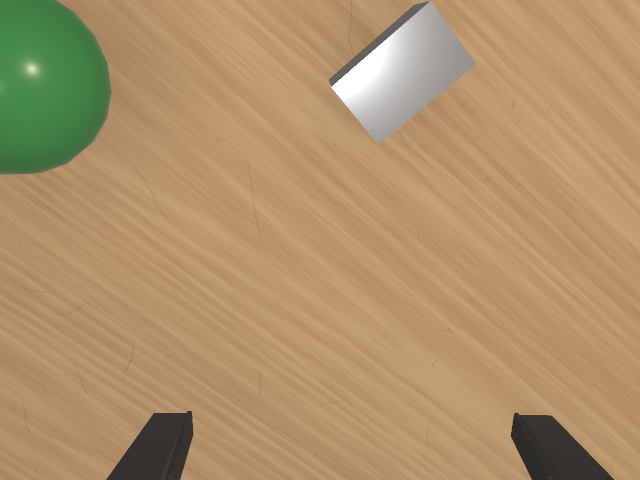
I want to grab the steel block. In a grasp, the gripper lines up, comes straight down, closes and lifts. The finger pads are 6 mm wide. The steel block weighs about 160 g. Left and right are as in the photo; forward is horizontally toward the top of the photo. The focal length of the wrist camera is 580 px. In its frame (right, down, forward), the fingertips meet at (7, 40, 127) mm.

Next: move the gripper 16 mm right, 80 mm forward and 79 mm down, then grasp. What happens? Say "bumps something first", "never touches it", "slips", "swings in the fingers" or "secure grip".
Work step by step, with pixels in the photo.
Open fingertips: (276, 32) and (509, 36)
Their height above the table: 11 mm
Way in: clear.
The fingers overlap it by 16 mm from their tips.
They meet a corner or a slope.
That's too steep for friction to hold.
Answer: slips

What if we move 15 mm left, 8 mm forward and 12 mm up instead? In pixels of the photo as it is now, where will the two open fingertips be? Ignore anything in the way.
(100, 431) and (461, 433)

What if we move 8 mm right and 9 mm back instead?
(233, 454) and (545, 456)
